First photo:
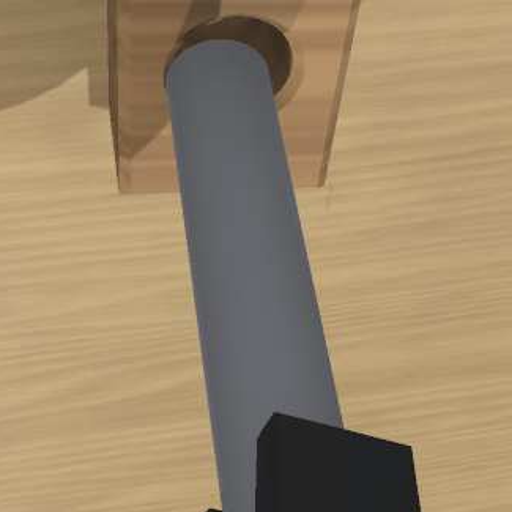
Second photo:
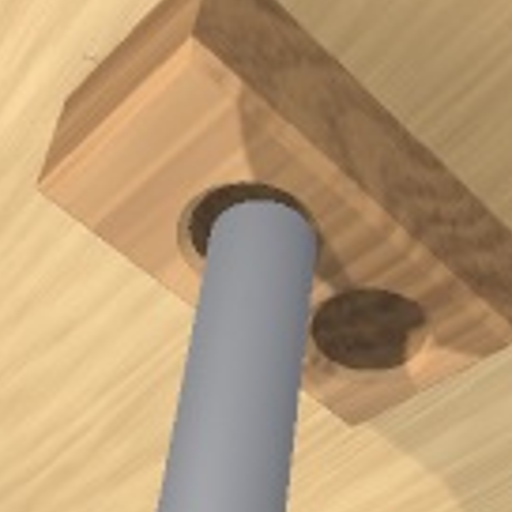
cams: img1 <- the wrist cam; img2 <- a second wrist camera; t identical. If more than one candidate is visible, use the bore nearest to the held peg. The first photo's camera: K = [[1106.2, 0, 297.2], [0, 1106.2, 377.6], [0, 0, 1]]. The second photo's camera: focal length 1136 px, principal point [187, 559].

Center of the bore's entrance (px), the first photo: [234, 73]
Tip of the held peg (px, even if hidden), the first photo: [216, 72]
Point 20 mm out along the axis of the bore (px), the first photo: [255, 168]
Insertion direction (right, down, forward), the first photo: [-0.17, -0.82, 0.55]
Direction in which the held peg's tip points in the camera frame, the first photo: [-0.15, -0.82, 0.56]
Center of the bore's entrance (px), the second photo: [249, 242]
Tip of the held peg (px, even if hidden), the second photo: [264, 234]
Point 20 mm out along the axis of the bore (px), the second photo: [230, 342]
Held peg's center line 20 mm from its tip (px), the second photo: [248, 335]
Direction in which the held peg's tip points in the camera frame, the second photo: [0.14, -0.83, 0.54]
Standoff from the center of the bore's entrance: 0 mm
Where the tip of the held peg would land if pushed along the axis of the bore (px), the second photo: [264, 233]
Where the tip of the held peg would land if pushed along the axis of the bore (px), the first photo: [216, 71]
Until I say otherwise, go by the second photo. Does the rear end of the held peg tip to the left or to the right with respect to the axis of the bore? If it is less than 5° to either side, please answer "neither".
neither
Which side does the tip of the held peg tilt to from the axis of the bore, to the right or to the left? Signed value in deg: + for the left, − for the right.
+1
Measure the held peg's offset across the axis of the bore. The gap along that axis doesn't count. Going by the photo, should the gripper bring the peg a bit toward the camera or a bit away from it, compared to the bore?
A bit away from the camera, 2 mm.
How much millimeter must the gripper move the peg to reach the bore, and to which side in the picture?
2 mm to the left
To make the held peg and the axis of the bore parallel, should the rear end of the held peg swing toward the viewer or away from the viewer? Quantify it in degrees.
1° away
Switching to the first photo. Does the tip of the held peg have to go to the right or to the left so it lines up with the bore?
Right
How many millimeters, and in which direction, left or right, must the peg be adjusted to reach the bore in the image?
3 mm, right
